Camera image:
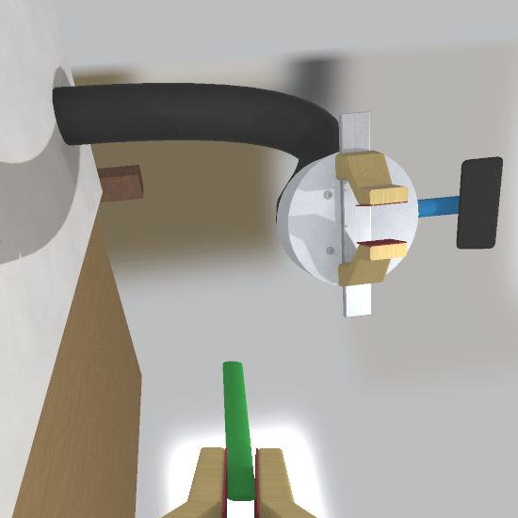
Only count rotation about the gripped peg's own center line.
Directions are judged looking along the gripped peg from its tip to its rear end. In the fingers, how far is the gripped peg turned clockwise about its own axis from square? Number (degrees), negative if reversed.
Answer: -5
